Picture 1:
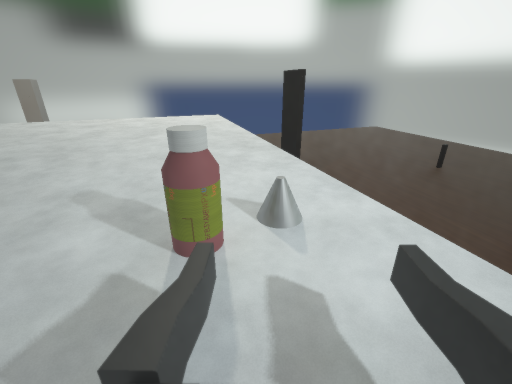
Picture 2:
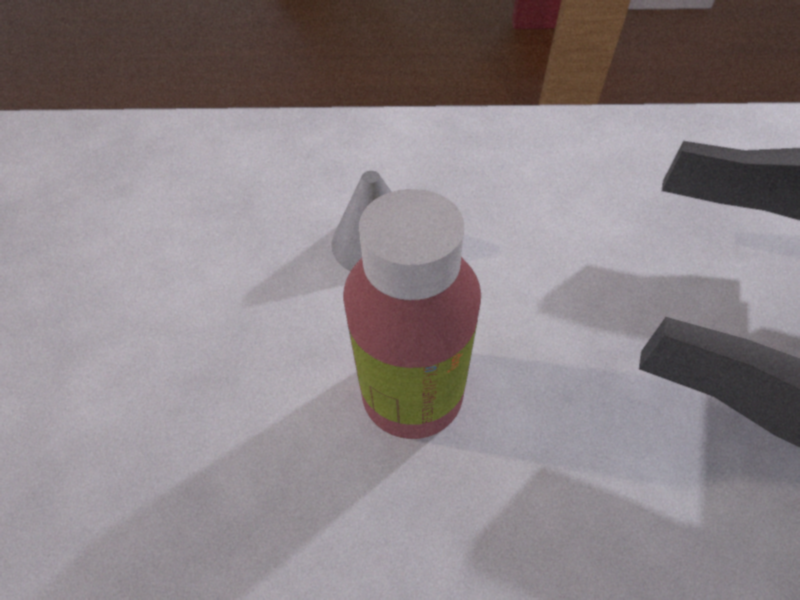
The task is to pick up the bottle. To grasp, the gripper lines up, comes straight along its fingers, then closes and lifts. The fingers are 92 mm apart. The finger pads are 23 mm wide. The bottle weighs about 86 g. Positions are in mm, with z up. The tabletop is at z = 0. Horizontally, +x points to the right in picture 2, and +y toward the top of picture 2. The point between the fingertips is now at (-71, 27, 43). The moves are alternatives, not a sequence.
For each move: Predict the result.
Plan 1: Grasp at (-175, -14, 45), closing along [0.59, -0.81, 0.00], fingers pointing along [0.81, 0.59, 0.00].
It's held firmly, and lifts cleanly.
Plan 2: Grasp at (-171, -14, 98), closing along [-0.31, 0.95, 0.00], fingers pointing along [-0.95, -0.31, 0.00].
It's held firmly, and lifts cleanly.
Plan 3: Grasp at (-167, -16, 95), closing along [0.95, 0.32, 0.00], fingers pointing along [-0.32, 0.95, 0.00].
It's held firmly, and lifts cleanly.
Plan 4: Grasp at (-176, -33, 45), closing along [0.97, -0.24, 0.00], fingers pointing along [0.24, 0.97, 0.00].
It slips out as the fingers close.
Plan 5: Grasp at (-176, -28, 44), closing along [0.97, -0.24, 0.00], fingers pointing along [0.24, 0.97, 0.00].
It slips out as the fingers close.
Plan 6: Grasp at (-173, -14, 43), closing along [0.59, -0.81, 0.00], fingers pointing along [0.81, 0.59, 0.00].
It's held firmly, and lifts cleanly.
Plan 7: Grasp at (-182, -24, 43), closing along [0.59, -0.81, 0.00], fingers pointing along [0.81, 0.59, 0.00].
It slips out as the fingers close.
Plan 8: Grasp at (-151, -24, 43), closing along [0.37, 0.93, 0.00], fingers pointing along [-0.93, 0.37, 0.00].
The fingers miss it, and close on air.
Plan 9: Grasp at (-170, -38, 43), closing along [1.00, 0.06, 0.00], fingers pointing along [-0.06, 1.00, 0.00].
The fingers miss it, and close on air.
